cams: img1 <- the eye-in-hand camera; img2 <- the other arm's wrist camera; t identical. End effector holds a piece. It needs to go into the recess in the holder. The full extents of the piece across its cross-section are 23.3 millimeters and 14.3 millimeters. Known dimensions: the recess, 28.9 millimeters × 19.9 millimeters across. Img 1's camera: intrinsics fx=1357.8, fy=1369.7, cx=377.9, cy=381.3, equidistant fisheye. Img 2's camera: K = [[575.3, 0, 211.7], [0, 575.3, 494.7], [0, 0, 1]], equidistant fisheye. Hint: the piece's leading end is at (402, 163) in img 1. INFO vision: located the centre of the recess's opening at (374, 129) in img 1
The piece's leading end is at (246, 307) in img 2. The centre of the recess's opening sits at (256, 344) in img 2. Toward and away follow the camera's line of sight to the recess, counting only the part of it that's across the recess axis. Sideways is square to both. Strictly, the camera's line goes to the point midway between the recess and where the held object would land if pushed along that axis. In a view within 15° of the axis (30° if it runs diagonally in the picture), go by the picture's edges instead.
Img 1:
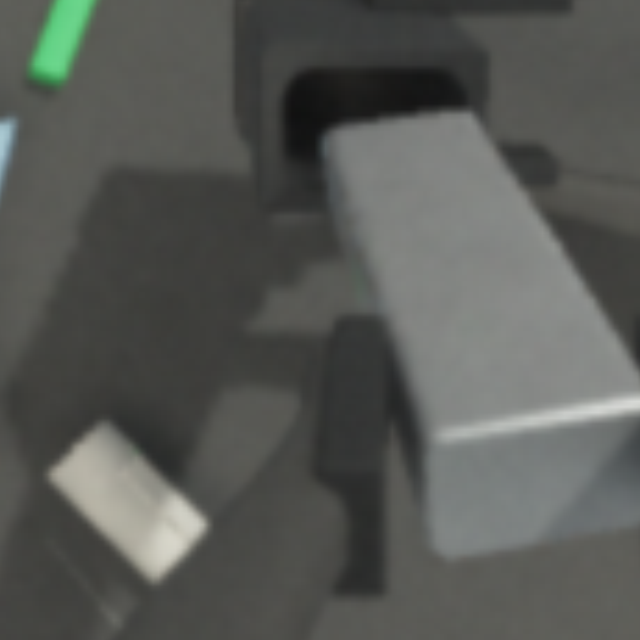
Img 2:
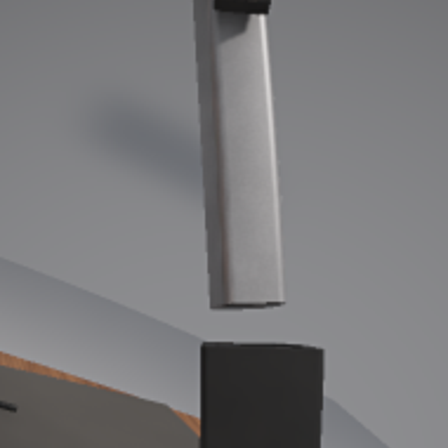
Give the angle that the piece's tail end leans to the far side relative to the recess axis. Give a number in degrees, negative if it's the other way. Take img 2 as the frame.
0
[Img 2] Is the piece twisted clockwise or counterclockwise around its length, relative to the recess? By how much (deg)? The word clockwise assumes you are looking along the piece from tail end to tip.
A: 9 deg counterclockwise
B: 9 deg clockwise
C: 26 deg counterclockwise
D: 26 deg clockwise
A
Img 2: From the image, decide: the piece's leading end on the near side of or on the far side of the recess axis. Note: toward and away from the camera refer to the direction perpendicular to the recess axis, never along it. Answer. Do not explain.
near side
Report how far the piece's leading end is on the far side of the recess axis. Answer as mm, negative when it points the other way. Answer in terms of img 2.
-3
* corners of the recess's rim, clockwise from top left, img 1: (282, 66), (469, 68), (461, 191), (280, 192)
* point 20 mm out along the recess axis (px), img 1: (393, 164)
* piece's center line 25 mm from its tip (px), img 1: (430, 225)
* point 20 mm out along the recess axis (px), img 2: (258, 262)
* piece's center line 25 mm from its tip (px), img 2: (240, 204)
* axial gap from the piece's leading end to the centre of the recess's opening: 9 mm
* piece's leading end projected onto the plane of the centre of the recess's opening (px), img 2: (245, 344)
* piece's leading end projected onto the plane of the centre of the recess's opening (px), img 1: (394, 147)
